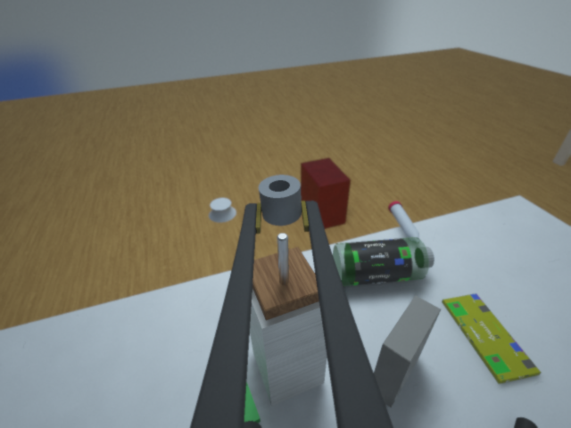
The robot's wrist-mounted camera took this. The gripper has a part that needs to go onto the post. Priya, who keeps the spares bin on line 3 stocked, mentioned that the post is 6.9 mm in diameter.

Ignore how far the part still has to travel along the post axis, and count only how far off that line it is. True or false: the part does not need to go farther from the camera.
False
